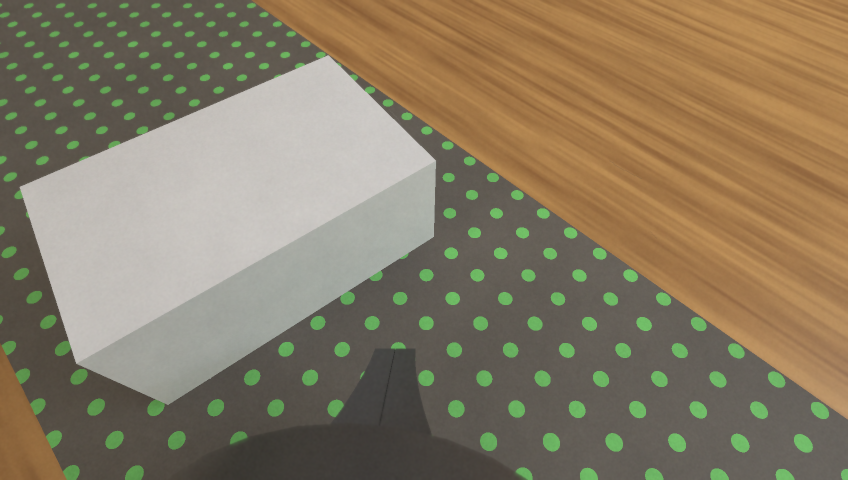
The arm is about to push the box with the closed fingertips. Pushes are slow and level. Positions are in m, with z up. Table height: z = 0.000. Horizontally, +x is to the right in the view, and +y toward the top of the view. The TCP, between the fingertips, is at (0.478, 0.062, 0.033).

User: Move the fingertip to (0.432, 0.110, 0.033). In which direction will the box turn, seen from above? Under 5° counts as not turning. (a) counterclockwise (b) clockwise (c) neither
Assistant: c
